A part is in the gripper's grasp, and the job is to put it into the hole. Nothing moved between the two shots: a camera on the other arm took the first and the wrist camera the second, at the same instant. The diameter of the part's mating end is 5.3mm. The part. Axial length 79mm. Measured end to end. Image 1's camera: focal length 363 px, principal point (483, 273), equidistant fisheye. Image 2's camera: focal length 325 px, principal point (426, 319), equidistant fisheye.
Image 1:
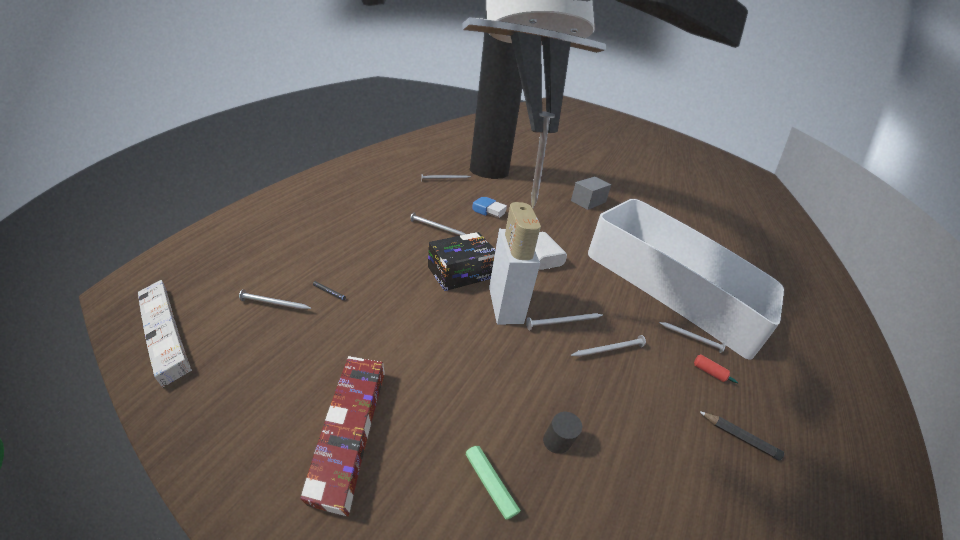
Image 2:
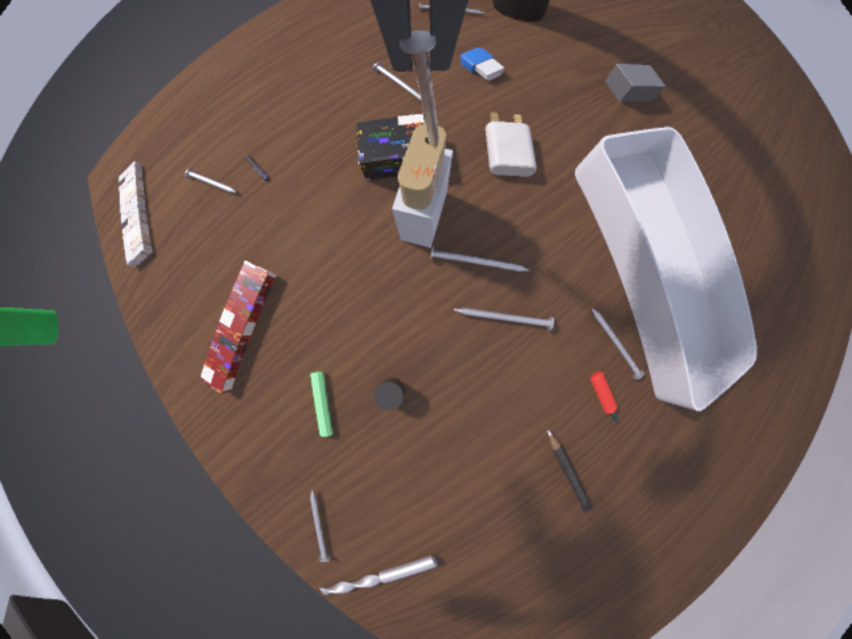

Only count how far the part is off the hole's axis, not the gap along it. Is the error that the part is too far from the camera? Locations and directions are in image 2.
No
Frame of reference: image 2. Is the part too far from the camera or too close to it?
Too close to the camera, by 8.8 mm.
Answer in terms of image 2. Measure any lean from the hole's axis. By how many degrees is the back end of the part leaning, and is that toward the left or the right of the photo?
5°, toward the left.
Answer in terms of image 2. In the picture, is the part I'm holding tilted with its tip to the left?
No
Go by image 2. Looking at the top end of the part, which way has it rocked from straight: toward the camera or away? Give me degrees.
Toward the camera, 3°
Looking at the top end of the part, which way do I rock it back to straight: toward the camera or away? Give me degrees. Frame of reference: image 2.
Away from the camera, 3°
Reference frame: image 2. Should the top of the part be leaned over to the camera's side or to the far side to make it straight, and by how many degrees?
To the far side, 3 degrees.
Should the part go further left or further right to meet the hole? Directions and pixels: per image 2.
left
